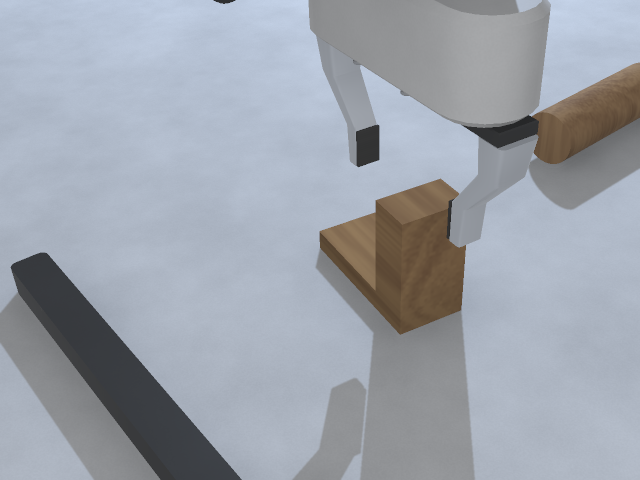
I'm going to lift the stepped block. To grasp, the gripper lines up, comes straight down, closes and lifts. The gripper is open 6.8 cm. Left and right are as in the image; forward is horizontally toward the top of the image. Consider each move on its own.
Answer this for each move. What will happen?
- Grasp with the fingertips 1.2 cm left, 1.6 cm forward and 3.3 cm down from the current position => A finger hits the stepped block on the way in.
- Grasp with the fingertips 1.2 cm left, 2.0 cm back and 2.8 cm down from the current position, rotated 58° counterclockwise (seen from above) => A finger catches its edge, and pushes it aside.
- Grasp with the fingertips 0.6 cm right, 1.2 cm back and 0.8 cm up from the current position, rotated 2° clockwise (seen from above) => The fingers miss it, and close on air.
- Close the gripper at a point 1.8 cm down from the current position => It's held firmly, and lifts cleanly.
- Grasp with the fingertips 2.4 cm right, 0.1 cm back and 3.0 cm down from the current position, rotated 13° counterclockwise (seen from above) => It slips out as the fingers close.
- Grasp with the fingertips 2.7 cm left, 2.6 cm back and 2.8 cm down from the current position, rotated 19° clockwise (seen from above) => The fingers miss it, and close on air.
